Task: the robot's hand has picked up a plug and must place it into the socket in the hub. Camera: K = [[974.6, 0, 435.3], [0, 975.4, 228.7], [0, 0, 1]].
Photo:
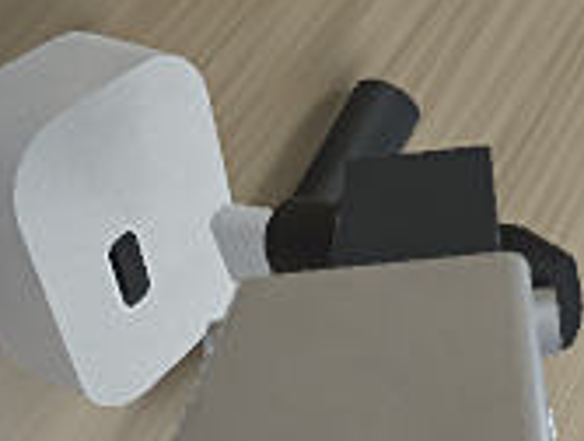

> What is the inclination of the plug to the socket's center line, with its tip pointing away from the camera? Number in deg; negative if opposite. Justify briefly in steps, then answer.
If it were straight, the plug would be seen about 54° from end-on
It's seen about 46° from end-on
Its tail end leans 54 - 46 = 8° towards the camera, so its tip points away from the camera
=> 8
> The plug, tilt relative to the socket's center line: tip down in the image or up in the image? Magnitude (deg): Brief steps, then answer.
Tip at (232, 244)
50 mm back along its center line: (552, 299)
If it were straight, that would be at (557, 360)
The difference has a component of 51.9 px up in the image
At about 8.58 px/mm, that's 51.9 / 8.58 = 6.0 mm
Its tail end leans asin(6.0 / 50) = 7° that way, so its tip points down in the image
=> Down, 7°
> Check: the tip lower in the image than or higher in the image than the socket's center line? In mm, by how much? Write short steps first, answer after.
Tip at (232, 244), socket at (129, 269)
Gap along the axis ≈ 15.1 mm
Pushed straight in, it lands at (152, 215)
Its miss has a component of 58.6 px up in the image
Scale that way ≈ 6.86 px/mm
Offset = 58.6 / 6.86 = 8.5 mm
=> Higher, 8.5 mm
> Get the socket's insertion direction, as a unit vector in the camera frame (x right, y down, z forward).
[-0.87, -0.27, 0.42]
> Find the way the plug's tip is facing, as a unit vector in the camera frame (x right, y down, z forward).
[-0.84, -0.12, 0.53]
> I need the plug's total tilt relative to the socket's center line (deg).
11°
